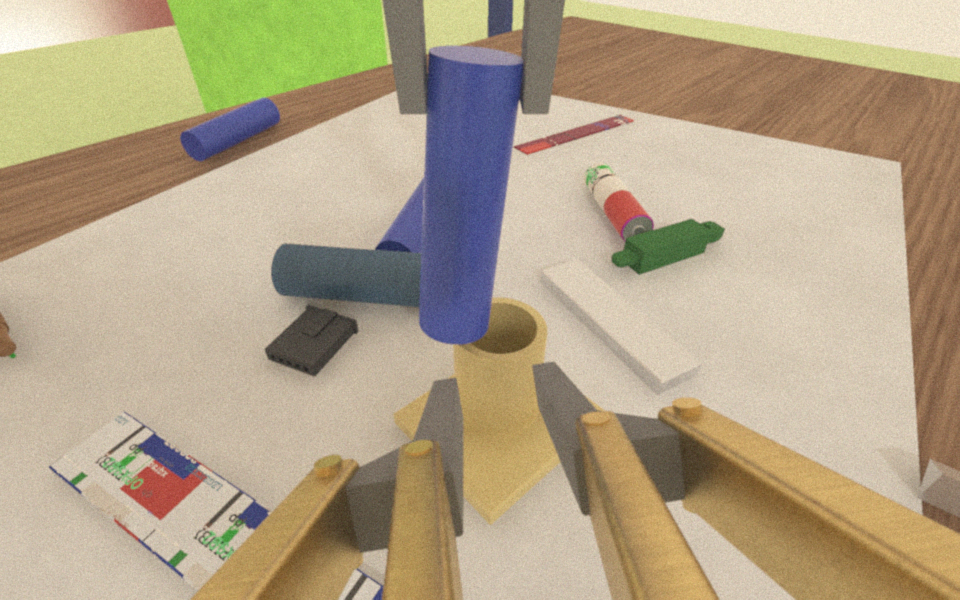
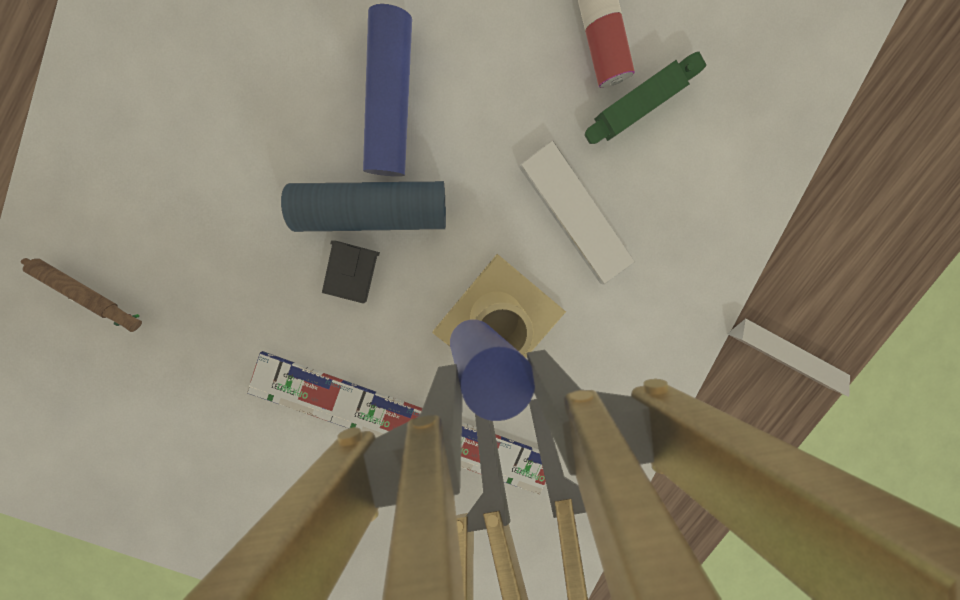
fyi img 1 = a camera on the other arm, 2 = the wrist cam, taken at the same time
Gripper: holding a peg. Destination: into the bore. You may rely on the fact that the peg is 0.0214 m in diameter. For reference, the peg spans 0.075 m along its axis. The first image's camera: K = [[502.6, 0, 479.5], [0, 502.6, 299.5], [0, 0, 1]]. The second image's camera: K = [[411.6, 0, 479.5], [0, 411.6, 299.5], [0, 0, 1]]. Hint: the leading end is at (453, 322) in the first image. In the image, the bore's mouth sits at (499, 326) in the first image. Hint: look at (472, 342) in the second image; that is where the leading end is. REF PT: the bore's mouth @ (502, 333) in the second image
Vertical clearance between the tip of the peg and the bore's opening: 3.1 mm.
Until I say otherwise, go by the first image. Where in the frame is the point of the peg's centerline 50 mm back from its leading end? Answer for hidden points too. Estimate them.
(467, 164)
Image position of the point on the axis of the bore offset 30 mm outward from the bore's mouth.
(503, 247)
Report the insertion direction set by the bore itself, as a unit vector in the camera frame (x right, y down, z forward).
[0.00, 0.77, 0.64]
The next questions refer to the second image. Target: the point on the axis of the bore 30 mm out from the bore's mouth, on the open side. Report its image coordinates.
(508, 351)
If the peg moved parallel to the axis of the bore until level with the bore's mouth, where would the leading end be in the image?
(472, 340)
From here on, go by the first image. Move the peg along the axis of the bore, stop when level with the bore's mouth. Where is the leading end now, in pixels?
(454, 329)
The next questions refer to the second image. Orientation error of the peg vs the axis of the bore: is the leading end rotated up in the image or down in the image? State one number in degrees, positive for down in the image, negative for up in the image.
+5.7
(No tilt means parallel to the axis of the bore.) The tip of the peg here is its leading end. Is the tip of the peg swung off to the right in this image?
No.
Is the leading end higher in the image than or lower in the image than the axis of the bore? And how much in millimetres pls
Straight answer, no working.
Lower, 3.3 mm
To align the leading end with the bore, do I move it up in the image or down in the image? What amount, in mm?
Up, 3.3 mm
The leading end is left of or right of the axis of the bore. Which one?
Left
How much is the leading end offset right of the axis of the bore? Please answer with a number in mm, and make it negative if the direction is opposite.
-14.0
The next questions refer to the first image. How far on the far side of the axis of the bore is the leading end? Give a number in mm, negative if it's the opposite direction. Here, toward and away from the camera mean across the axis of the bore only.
-1.2
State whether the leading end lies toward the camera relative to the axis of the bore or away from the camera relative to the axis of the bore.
Toward
